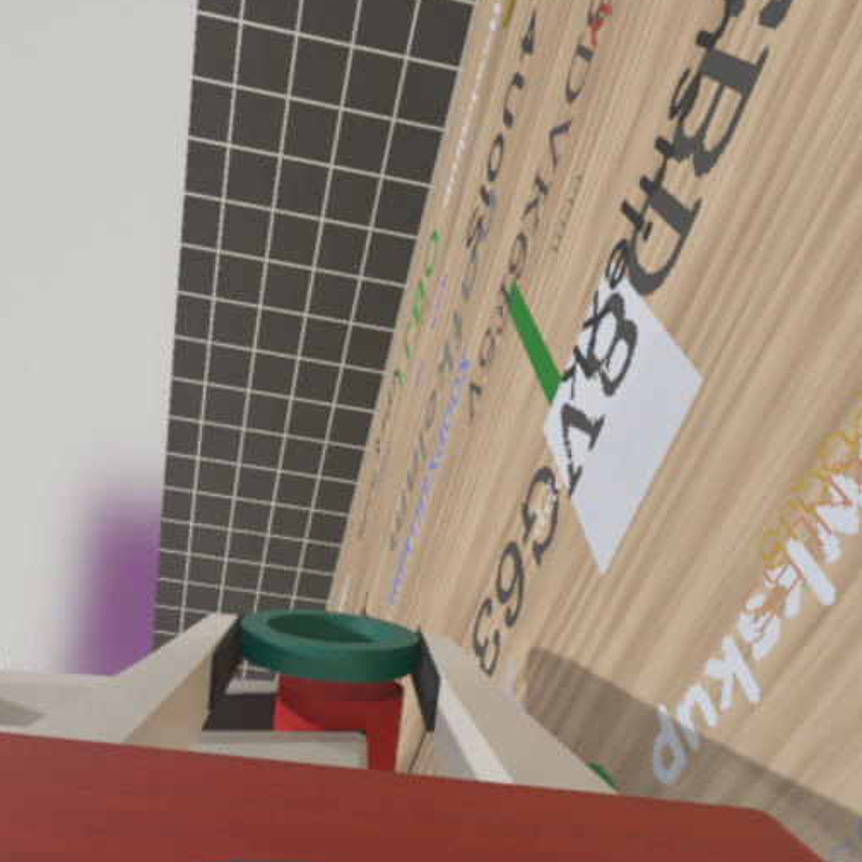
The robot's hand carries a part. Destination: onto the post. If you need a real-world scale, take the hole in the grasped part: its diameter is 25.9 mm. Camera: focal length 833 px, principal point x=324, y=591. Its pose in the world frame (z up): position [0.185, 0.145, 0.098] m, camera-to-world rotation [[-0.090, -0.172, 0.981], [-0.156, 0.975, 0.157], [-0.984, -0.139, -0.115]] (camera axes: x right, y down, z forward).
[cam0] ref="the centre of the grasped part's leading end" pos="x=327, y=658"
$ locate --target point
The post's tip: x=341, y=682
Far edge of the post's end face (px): x=342, y=667
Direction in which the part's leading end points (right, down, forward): [-0.10, 0.98, 0.16]
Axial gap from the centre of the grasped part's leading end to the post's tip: 4.0 mm
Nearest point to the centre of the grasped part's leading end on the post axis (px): x=343, y=663
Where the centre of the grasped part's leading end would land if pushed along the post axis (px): x=325, y=677
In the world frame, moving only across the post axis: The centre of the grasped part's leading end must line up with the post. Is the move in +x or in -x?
-x
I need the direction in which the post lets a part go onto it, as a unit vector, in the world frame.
[0.00, 1.00, -0.06]
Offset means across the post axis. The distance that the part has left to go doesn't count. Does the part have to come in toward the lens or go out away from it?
in
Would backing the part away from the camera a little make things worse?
Yes
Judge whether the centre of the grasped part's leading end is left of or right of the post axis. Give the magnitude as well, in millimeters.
3.4 mm left
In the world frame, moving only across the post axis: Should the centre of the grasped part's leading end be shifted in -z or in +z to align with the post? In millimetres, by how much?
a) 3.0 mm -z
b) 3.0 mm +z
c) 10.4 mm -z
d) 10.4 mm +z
a
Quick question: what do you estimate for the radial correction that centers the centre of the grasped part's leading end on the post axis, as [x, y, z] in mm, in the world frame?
[-3.4, -0.2, -3.0]
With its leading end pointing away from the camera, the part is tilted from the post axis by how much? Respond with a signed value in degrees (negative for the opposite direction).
0
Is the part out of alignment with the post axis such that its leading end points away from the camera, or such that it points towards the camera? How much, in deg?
0°
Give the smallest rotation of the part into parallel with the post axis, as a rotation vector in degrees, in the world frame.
[0, 0, 0]
